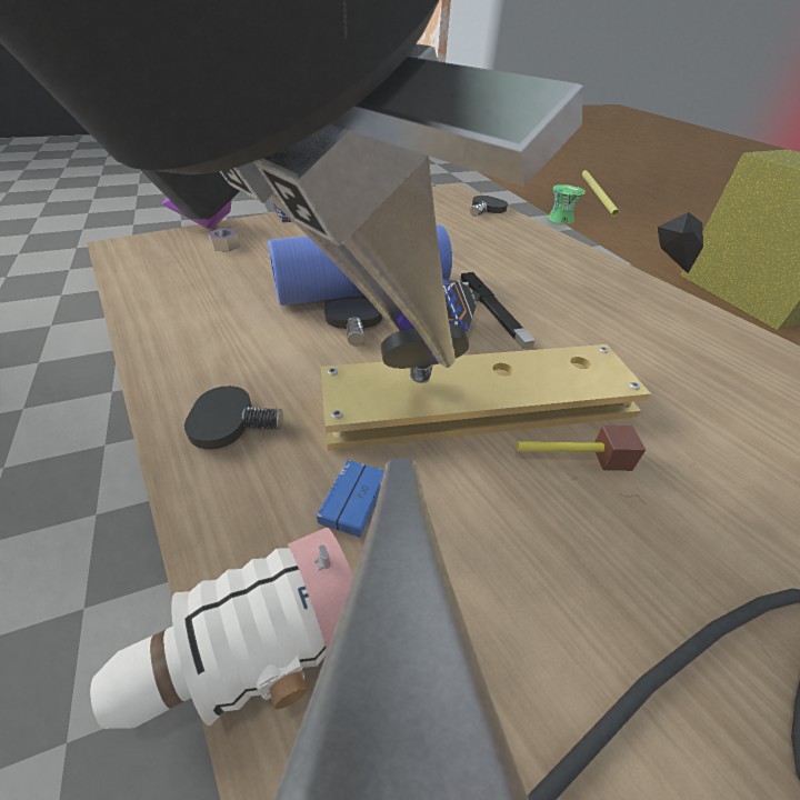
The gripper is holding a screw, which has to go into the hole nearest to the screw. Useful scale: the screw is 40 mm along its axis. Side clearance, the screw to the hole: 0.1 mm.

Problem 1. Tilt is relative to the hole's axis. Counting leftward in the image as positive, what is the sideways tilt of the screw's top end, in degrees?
-1.7°
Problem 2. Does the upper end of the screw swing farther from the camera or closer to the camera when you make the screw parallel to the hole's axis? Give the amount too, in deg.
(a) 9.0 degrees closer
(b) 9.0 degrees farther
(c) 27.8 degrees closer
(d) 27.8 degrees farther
d
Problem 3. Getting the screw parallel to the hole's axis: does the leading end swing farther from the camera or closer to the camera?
closer
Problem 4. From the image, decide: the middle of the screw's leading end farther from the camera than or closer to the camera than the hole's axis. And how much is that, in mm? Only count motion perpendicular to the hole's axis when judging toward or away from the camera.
closer, 4.9 mm
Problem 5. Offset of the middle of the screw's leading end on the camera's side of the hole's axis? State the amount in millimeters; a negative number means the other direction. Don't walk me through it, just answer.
+4.9
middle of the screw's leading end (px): (420, 373)
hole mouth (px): (420, 376)
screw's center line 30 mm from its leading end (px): (425, 344)
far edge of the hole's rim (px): (421, 369)
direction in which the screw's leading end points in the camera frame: [-0.02, 0.34, 0.94]
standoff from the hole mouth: 5.4 mm
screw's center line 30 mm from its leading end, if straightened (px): (425, 318)
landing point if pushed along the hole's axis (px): (419, 382)
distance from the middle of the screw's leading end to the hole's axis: 4.9 mm
